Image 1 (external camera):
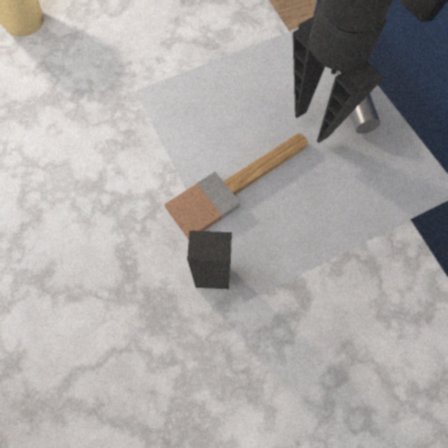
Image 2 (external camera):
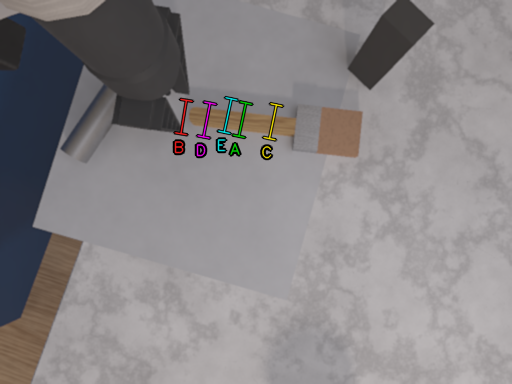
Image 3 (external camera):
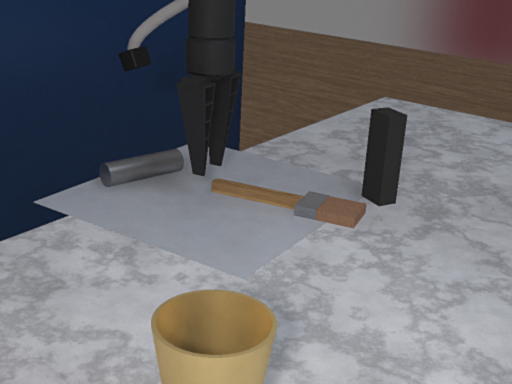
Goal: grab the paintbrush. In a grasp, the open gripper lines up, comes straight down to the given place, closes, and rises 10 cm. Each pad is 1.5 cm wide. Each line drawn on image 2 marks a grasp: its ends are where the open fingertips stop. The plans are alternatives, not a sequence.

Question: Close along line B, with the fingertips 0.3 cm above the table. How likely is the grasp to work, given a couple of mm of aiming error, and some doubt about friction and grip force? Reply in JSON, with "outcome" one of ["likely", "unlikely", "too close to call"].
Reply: {"outcome": "unlikely"}

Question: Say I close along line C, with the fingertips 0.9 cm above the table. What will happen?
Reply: It's held firmly, and lifts cleanly.
